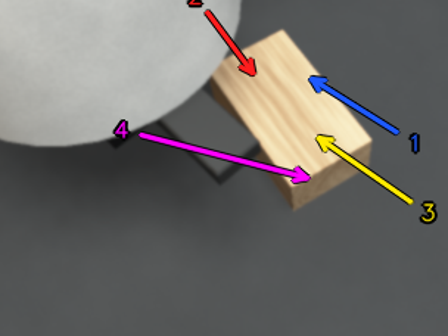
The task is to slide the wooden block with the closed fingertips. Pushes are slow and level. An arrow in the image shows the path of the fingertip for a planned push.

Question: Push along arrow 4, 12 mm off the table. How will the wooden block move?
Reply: It slides, and turns counterclockwise by about 25° (seen from above).
